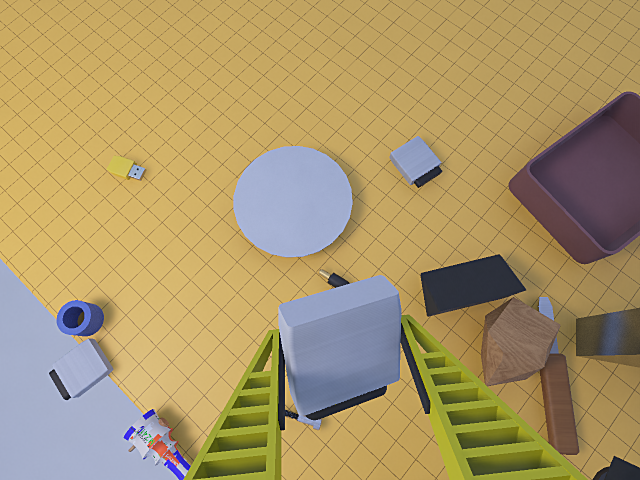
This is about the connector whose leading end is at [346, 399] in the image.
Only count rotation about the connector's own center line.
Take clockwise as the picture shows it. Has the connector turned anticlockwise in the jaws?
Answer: yes
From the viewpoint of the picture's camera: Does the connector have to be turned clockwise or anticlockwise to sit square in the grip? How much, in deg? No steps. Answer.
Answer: clockwise, 16.6°
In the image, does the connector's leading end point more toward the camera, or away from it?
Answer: away
